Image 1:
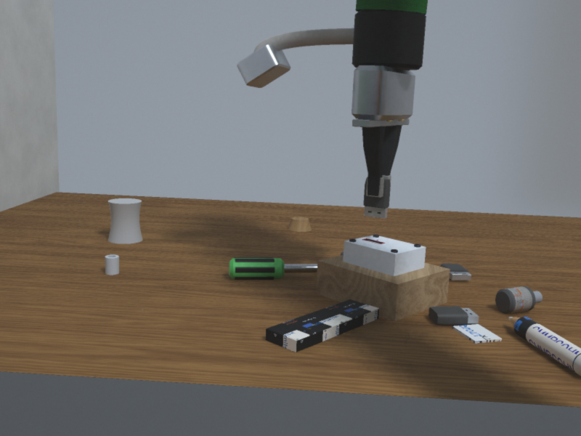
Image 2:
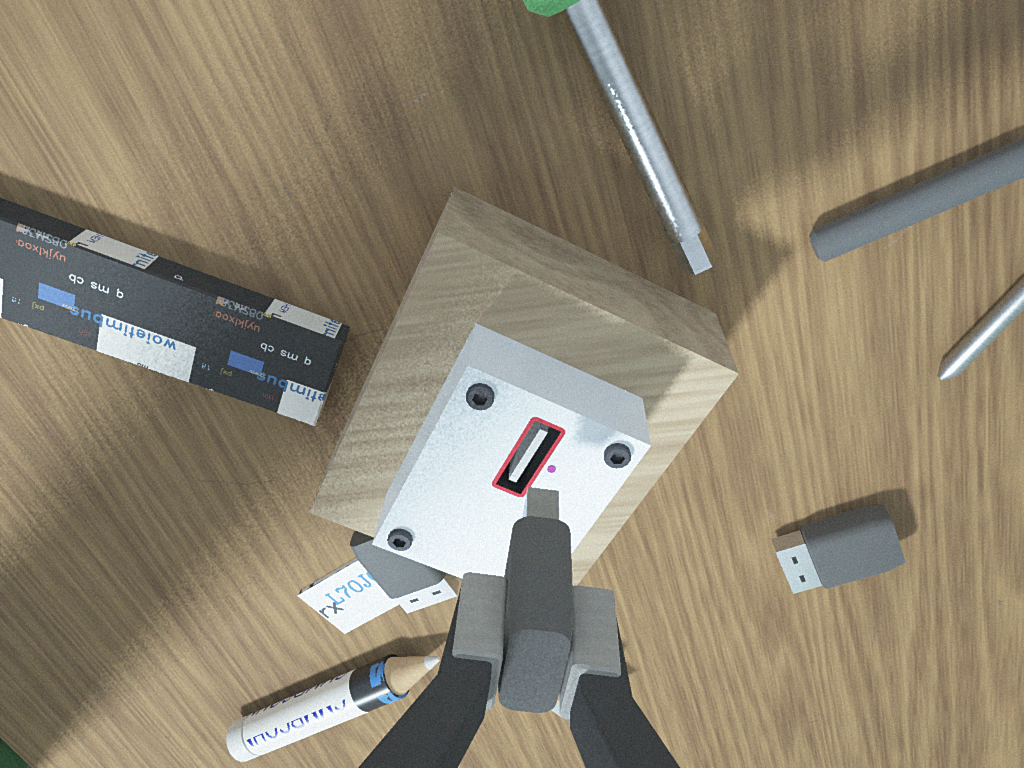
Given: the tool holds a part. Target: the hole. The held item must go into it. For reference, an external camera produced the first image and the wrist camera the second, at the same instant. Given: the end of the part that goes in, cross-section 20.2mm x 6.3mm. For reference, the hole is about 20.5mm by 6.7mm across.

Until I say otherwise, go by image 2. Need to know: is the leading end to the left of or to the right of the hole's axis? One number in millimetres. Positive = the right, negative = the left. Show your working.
Leading end at [536, 525], hole at [527, 458]
Gap along the axis ≈ 22.6 mm
Pushed straight in, it lands at [538, 458]
Its miss has a component of 10.4 px to the right
Scale that way ≈ 4.38 px/mm
Offset = 10.4 / 4.38 = 2.4 mm
Final answer: +2.4
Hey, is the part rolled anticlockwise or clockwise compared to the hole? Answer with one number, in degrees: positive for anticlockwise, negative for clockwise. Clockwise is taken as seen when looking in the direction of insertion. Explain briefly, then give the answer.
Across its leading end, its midline runs from [520, 524] to [551, 527]
Matched to the hole, that would run from [522, 520] to [549, 531]
So it's rolled about 19° anticlockwise
Final answer: +19
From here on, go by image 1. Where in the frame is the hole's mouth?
[373, 241]
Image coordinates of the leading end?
[375, 216]
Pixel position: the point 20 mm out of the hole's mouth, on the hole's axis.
[374, 220]
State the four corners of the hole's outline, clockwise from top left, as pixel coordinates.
[362, 239], [367, 238], [384, 242], [379, 243]
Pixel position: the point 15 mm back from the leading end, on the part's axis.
[376, 200]
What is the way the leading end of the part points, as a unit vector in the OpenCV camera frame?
[-0.04, 0.98, 0.19]
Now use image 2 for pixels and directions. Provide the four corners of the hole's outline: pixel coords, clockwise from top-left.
[534, 420], [561, 431], [520, 494], [495, 484]
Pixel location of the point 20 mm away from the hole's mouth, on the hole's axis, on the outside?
[524, 517]
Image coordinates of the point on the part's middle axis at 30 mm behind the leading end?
[534, 645]
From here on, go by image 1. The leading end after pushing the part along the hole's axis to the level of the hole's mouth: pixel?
[373, 240]
